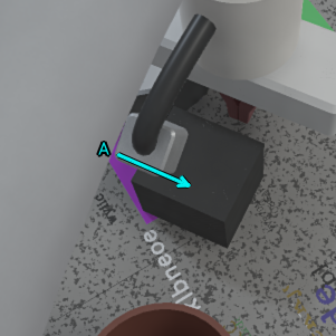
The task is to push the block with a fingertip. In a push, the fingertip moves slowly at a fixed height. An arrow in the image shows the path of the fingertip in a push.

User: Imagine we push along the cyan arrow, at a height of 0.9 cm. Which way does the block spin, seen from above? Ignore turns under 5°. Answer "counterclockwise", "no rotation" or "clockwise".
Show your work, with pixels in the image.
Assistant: The push goes from [118, 155] to [188, 185].
In the image, it goes mostly right.
The center of mass is at [201, 178]. Projected to the push's height, it's at [202, 188].
The push's line passes through the center of mass.
Pushing right, through the center of mass, slides it with almost no turn.
Answer: no rotation
